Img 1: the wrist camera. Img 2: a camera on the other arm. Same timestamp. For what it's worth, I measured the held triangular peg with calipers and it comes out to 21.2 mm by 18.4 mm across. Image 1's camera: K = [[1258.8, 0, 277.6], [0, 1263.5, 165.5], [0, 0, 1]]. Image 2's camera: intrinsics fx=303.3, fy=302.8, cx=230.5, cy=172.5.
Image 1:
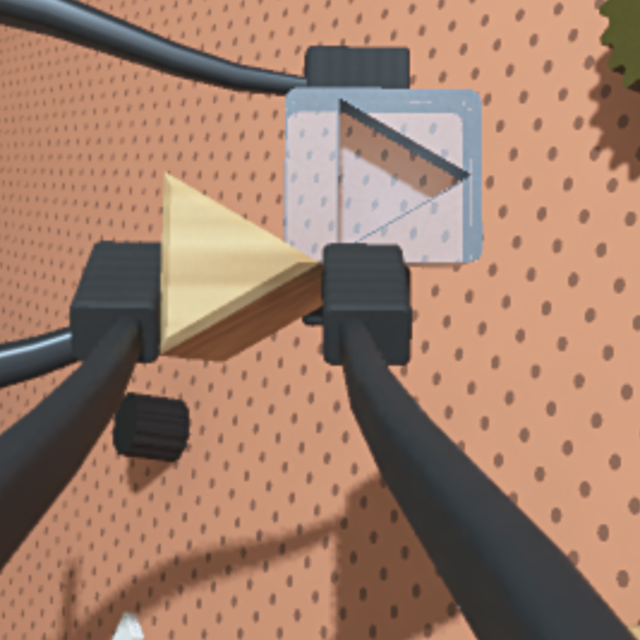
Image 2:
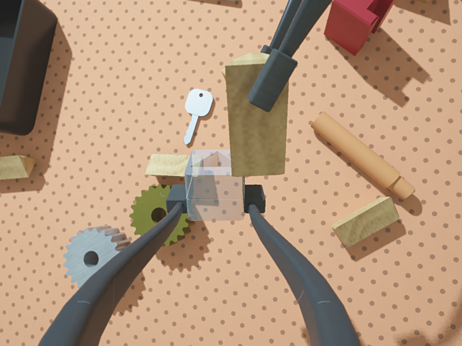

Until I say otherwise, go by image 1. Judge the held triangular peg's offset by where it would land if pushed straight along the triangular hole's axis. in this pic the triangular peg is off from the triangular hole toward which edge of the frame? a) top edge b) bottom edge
b

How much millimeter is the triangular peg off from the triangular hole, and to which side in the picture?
18 mm to the left

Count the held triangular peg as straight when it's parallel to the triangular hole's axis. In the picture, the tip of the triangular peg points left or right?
right

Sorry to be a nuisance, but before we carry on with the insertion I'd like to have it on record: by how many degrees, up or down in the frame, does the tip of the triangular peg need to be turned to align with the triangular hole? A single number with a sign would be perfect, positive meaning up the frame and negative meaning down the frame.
+3°
